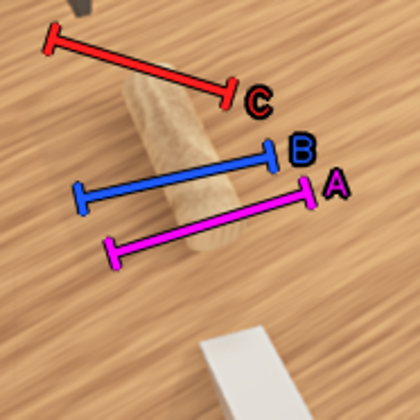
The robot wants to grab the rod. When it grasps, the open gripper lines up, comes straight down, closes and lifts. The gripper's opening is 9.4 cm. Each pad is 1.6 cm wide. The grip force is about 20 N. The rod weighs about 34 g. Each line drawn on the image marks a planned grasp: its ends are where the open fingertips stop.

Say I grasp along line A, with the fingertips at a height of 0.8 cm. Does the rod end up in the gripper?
Yes
